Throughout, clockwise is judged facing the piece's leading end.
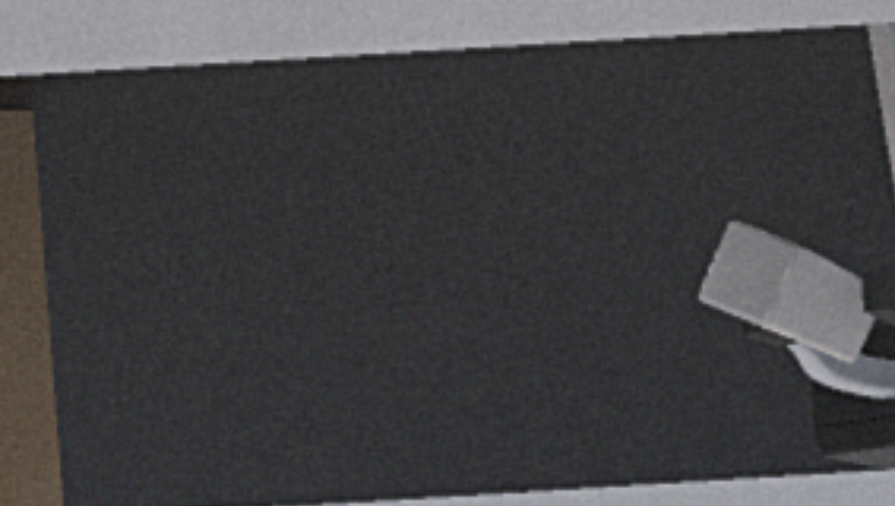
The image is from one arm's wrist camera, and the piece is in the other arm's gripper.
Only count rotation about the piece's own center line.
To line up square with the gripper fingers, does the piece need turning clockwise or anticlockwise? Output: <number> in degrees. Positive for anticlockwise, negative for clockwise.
+29.7
